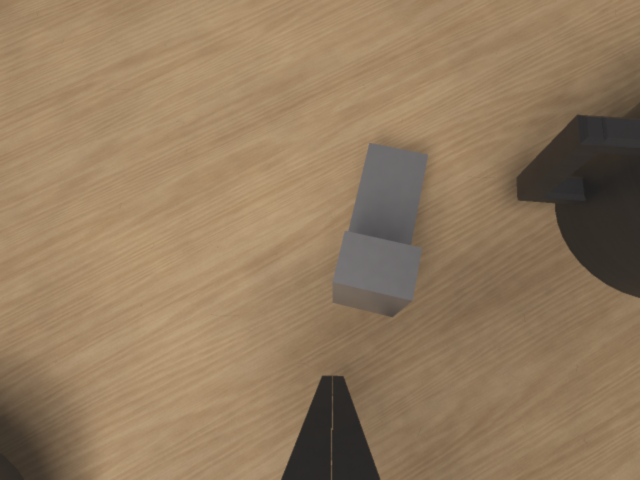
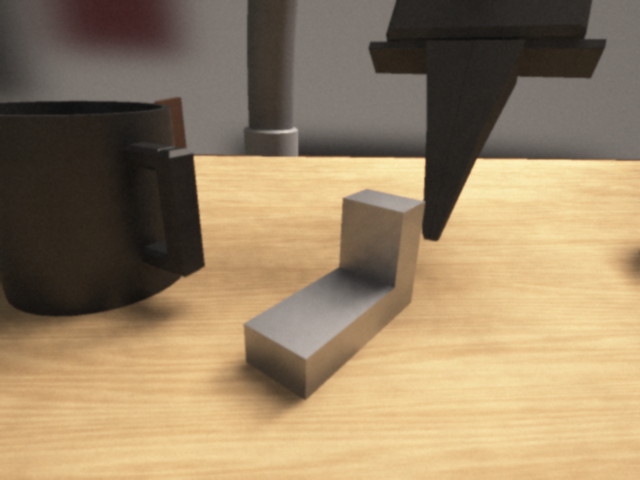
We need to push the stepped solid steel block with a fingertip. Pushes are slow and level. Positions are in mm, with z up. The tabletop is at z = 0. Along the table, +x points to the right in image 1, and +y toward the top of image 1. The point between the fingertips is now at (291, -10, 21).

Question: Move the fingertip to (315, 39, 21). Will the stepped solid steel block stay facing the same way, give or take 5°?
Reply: No

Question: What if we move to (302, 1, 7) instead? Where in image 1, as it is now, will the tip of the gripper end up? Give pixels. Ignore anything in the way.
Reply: (357, 355)

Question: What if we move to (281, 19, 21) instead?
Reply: (308, 312)

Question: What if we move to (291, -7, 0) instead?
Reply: (332, 374)
